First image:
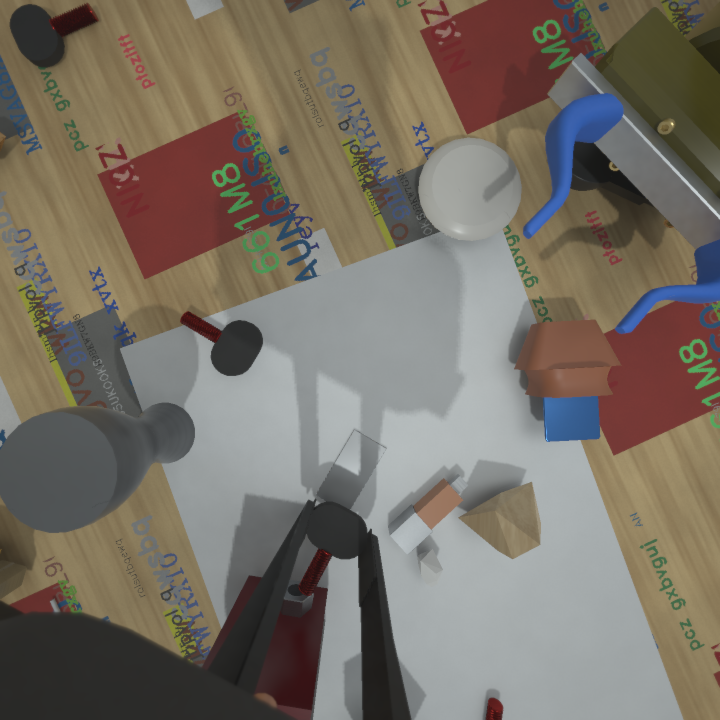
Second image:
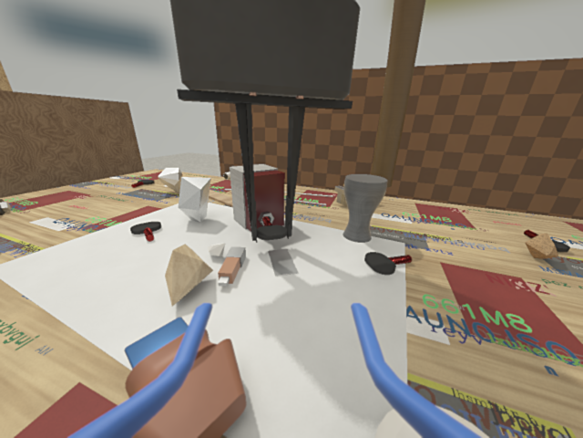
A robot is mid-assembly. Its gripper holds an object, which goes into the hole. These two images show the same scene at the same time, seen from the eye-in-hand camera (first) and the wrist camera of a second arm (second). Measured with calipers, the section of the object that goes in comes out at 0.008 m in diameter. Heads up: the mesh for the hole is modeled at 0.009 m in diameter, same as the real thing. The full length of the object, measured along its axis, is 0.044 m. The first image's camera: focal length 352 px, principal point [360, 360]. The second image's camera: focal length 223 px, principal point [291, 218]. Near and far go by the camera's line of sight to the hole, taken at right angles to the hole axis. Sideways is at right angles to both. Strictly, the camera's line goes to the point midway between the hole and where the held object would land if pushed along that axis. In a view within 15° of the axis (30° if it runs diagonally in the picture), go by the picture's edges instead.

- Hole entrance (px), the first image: [296, 590]
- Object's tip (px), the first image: [305, 590]
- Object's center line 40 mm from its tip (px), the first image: [344, 516]
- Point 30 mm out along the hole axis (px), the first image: [306, 530]
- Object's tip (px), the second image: [265, 219]
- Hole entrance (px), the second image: [267, 219]
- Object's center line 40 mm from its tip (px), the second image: [273, 235]
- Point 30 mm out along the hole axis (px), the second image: [282, 229]
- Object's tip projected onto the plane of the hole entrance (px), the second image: [264, 218]
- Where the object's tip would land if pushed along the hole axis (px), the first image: [304, 595]
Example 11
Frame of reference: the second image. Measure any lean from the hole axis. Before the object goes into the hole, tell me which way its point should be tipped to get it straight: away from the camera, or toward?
Toward
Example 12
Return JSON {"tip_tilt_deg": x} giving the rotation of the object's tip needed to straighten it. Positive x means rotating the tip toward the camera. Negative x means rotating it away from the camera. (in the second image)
{"tip_tilt_deg": 13.4}
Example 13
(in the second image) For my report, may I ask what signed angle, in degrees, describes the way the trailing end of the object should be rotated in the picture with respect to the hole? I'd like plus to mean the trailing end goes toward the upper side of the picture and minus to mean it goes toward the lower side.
+13.3°
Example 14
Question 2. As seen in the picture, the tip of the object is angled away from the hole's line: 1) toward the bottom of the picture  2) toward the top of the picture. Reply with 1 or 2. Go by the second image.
2
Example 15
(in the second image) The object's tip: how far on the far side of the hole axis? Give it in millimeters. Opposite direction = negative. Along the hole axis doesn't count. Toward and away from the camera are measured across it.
-5.1
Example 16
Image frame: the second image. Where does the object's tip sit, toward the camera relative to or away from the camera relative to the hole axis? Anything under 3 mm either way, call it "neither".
Toward
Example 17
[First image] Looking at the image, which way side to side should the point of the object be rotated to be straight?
Right
